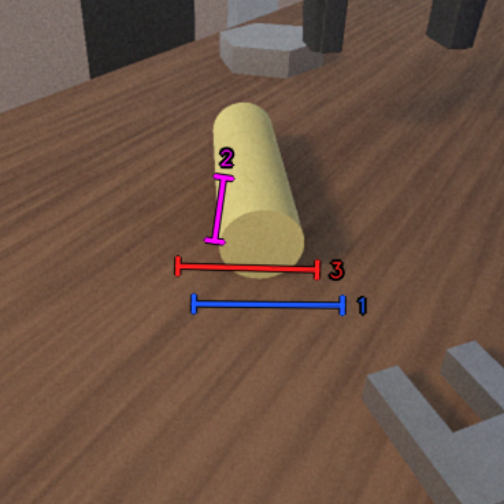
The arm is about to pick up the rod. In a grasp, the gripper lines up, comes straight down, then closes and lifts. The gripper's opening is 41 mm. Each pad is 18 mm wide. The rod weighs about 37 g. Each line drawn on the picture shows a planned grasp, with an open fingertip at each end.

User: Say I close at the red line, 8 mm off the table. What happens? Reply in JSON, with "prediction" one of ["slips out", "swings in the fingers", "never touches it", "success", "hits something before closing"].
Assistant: {"prediction": "success"}
